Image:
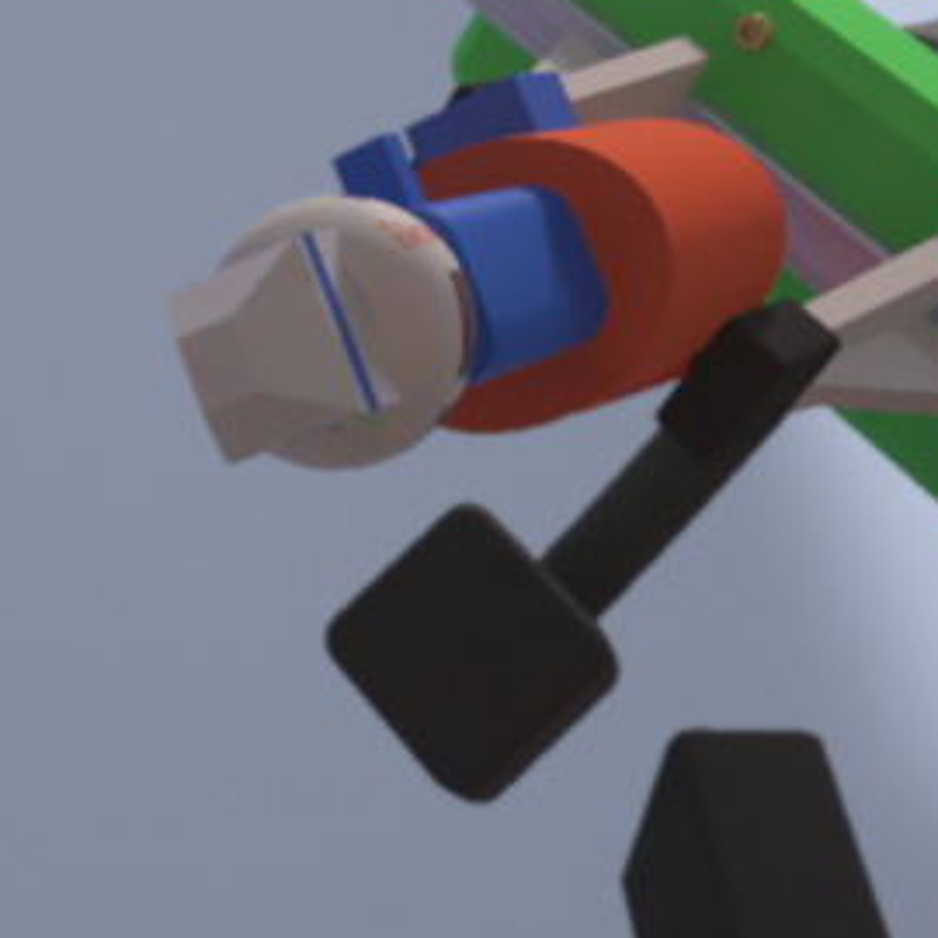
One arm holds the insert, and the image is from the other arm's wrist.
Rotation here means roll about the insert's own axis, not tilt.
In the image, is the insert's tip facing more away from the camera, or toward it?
Toward

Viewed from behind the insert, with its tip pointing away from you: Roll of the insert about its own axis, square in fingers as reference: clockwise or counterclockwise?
Counterclockwise

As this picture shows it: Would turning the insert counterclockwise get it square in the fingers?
Yes
